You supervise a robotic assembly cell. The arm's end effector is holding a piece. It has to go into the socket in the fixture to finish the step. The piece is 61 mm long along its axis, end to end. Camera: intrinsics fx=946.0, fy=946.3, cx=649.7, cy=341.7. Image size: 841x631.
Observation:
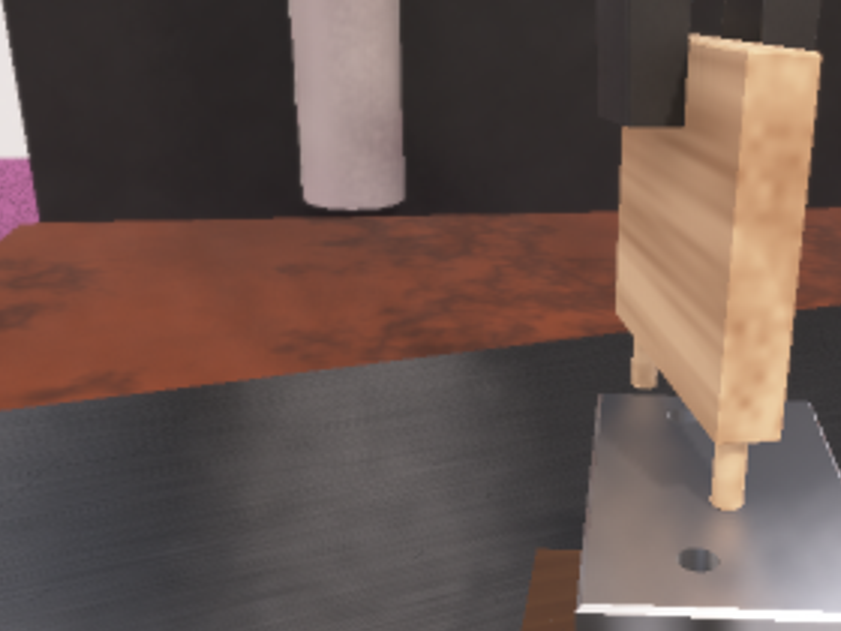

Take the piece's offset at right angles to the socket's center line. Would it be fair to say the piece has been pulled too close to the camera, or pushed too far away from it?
pushed
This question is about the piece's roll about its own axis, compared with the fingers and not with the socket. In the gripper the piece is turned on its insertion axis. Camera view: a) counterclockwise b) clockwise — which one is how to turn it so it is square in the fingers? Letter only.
a
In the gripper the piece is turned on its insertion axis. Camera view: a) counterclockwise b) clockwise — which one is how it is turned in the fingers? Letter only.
b
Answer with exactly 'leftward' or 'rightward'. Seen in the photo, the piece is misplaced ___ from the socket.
leftward
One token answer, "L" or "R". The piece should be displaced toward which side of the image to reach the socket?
R
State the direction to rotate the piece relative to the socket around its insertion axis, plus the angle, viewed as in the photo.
clockwise, 15°
